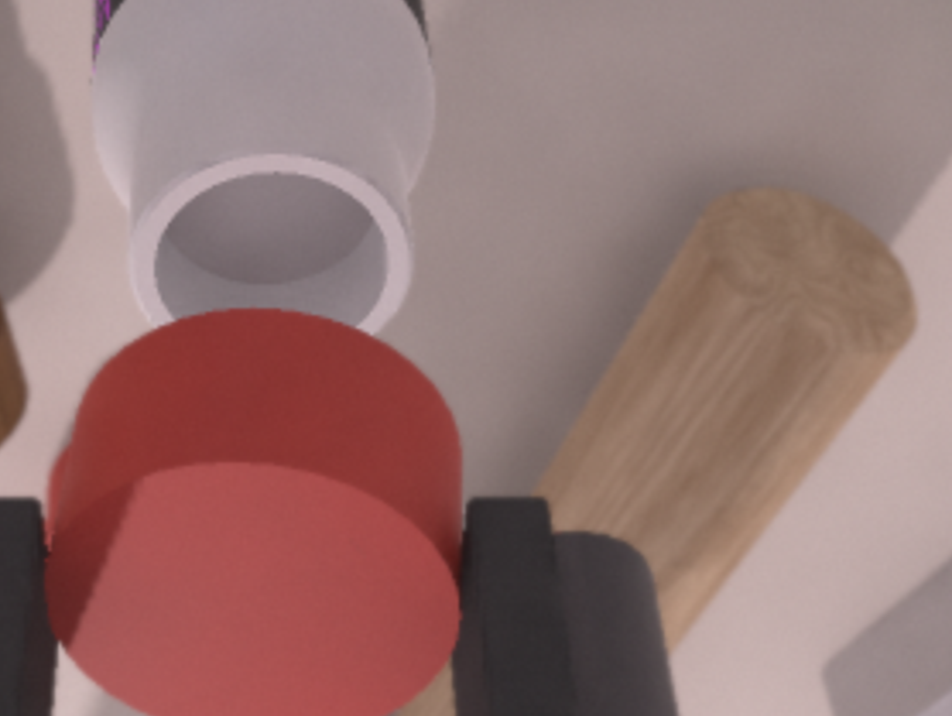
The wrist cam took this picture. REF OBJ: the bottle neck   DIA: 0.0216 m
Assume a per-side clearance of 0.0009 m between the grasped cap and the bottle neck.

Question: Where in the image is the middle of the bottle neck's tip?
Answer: (271, 269)
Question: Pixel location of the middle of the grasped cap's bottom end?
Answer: (267, 457)
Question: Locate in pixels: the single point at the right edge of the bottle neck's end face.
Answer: (408, 262)
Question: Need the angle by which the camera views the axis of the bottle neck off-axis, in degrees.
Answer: 39°
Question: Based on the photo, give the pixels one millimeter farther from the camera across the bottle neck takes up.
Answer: 10.5
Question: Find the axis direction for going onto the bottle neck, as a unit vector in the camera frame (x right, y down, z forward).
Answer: [-0.03, -0.78, 0.62]
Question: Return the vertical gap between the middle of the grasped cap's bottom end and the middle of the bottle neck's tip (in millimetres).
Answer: 21.0 mm
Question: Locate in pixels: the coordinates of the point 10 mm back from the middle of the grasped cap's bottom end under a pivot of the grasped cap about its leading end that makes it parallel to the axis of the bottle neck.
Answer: (272, 566)
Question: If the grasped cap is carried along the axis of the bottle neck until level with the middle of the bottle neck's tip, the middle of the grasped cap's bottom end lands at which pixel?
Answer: (257, 259)
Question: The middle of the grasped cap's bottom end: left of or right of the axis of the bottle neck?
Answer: Left
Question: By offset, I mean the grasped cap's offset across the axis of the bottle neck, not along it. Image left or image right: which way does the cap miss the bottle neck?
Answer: Image left
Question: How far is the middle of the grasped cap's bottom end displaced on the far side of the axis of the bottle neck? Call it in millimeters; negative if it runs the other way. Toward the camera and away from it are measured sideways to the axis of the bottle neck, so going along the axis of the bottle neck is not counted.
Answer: -1.1
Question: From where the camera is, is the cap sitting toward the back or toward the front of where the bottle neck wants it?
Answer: front
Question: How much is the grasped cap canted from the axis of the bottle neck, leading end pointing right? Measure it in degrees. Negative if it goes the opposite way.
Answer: 6
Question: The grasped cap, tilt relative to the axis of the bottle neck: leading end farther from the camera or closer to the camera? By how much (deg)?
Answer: Farther, 1°
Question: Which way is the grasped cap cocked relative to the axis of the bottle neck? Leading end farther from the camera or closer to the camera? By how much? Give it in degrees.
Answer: Farther, 1°
